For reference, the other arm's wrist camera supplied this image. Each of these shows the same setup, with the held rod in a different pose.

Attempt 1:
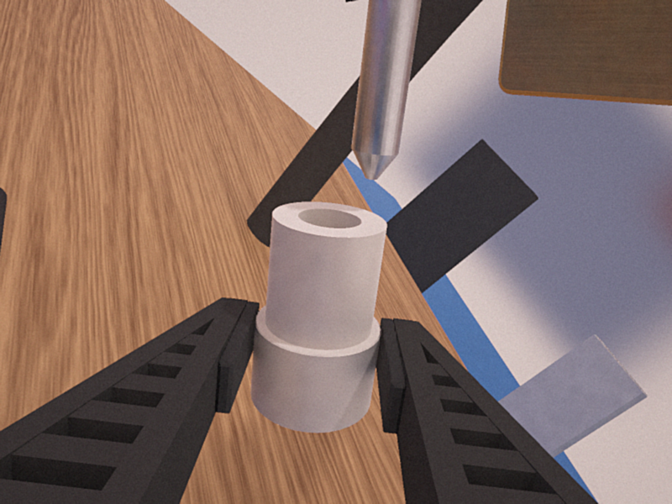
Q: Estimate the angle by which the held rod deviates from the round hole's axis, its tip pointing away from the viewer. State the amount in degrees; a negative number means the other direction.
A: 0
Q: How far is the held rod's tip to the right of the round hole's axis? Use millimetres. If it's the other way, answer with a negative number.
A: 5
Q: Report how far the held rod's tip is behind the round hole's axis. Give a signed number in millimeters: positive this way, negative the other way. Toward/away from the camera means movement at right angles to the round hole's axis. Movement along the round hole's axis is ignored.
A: 8
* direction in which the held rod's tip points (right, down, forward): [-0.11, 0.93, 0.35]
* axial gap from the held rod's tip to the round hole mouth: 5 mm

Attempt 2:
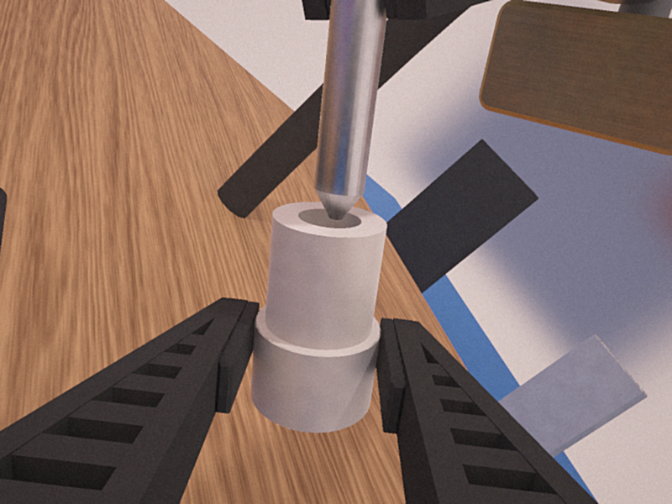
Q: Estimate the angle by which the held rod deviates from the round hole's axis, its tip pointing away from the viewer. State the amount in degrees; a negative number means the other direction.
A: 0
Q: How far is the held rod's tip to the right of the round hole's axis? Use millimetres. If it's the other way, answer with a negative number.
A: 1
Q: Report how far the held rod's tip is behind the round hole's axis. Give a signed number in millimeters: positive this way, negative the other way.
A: 0
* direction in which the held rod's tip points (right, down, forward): [-0.11, 0.93, 0.35]
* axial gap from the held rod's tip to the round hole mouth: 0 mm

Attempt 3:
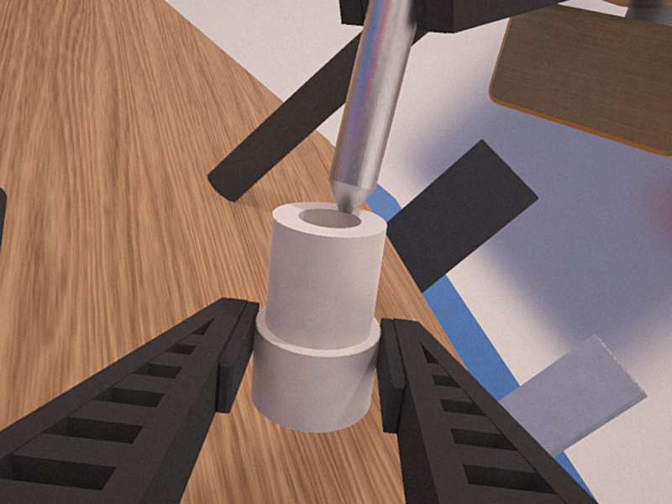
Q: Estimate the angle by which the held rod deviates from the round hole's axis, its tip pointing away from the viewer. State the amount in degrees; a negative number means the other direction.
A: -10
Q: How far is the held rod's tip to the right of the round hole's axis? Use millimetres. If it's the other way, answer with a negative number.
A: 2
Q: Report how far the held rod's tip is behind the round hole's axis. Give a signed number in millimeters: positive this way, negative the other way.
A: 3
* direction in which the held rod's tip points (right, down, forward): [-0.23, 0.96, 0.18]
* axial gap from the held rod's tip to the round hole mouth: 0 mm

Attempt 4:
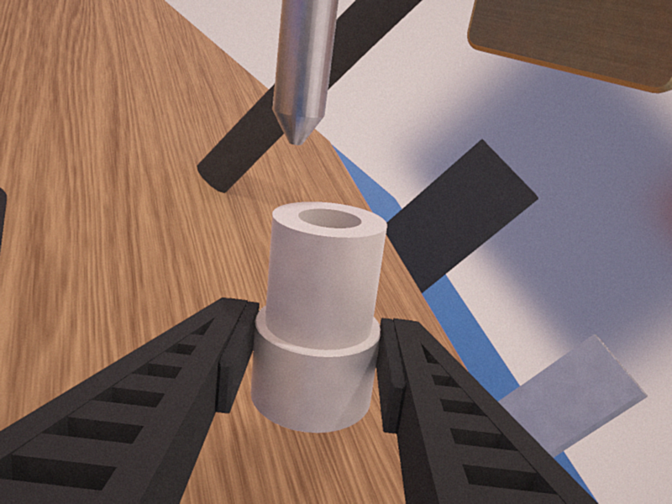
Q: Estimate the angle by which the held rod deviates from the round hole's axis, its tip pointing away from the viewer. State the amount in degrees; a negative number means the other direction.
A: 2
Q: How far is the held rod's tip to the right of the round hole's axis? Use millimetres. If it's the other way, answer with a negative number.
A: -6
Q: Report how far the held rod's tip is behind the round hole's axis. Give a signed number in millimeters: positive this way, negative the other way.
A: 2
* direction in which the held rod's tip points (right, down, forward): [-0.13, 0.92, 0.37]
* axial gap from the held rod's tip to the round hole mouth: 10 mm

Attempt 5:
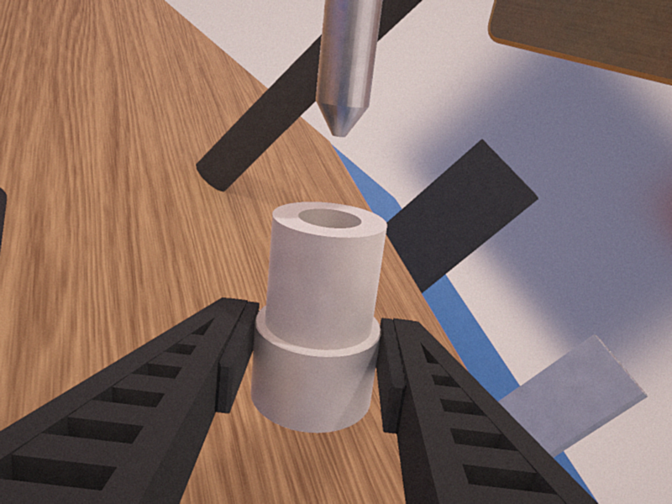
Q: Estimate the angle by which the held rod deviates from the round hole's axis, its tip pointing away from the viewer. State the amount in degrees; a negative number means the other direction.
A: 0
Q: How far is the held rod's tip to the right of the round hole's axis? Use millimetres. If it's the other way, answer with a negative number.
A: 0
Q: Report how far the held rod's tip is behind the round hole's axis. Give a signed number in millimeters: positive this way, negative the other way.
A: 0
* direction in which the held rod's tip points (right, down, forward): [-0.11, 0.93, 0.35]
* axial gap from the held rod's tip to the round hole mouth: 12 mm
